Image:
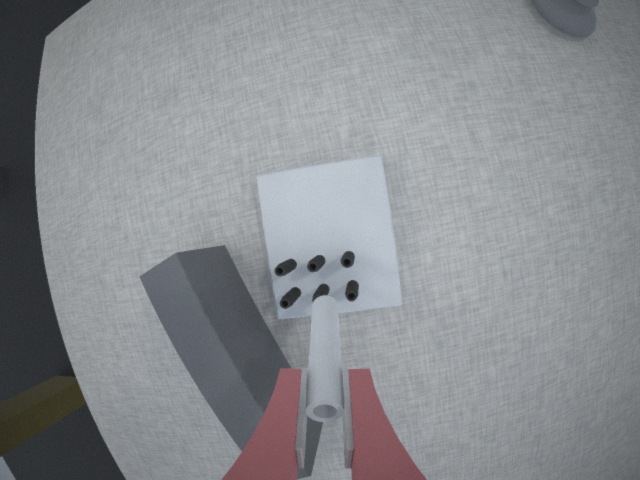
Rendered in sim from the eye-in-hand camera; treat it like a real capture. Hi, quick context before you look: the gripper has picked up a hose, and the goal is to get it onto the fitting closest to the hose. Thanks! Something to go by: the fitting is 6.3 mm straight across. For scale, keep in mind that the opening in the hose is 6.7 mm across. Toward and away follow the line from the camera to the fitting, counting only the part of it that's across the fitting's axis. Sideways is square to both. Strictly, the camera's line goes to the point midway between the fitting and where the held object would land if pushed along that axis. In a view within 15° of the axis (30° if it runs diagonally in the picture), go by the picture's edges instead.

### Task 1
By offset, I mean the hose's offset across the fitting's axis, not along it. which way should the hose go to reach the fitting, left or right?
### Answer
left

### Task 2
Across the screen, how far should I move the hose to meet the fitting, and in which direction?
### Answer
4 mm to the left

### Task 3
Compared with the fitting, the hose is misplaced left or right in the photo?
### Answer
Right

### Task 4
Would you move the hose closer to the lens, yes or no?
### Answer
No

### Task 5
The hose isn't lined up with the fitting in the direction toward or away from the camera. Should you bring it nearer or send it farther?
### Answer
Farther

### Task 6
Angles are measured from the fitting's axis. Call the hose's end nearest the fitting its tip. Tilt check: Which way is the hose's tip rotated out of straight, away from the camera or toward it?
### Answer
The tip is rotated 15° toward the camera.

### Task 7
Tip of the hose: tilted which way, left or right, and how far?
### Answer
14° to the left

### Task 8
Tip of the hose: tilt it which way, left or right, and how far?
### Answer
14° to the right

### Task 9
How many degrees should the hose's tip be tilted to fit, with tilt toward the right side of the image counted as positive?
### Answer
14°
